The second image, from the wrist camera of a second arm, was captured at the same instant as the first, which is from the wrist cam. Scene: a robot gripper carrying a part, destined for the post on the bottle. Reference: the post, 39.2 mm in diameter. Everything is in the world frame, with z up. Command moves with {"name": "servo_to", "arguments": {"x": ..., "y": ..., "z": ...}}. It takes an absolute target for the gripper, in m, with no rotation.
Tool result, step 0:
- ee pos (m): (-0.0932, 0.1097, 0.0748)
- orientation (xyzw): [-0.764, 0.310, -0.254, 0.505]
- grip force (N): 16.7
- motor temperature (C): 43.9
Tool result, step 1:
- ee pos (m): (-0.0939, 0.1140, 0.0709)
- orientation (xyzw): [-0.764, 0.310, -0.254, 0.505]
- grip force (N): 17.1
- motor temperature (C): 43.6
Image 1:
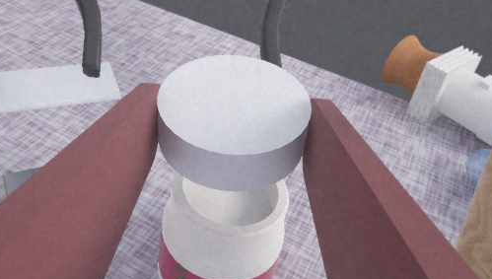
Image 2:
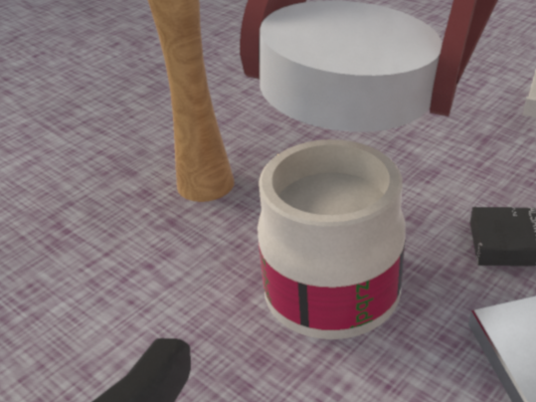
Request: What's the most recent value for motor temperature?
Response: 43.6 C

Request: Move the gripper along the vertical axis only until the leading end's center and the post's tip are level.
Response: {"name": "servo_to", "arguments": {"x": -0.0939, "y": 0.1140, "z": 0.0454}}

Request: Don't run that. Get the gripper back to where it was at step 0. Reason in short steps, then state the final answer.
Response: Now at (-0.0939, 0.1140, 0.0709)
Move by (0.0007, -0.0043, 0.0039)
x: -0.0939 + 0.0007 = -0.0932
y: 0.1140 - 0.0043 = 0.1097
z: 0.0709 + 0.0039 = 0.0748
So: {"name": "servo_to", "arguments": {"x": -0.0932, "y": 0.1097, "z": 0.0748}}
